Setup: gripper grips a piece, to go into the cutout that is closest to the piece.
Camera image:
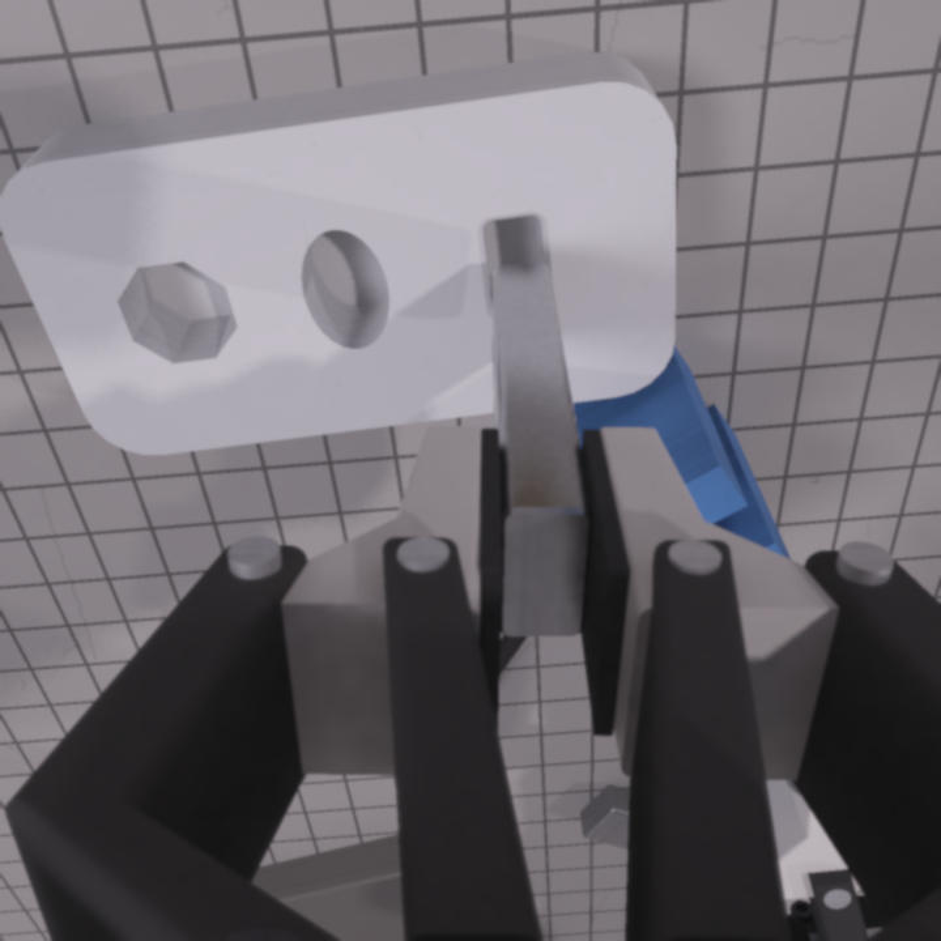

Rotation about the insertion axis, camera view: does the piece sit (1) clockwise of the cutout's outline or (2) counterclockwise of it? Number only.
1
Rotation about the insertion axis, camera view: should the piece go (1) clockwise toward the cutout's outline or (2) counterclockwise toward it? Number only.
2
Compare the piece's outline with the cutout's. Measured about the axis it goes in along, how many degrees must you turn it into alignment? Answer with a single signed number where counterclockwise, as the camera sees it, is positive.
+7 degrees
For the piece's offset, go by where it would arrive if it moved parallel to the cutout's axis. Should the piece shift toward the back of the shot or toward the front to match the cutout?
Toward the front
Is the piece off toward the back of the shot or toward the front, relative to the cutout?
Toward the back
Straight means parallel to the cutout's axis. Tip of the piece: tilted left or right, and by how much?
Right by 2°
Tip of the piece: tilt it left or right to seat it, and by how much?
Left by 2°
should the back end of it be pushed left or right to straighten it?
right
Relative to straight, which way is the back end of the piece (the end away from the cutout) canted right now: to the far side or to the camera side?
Camera side
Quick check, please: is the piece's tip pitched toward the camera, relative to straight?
No
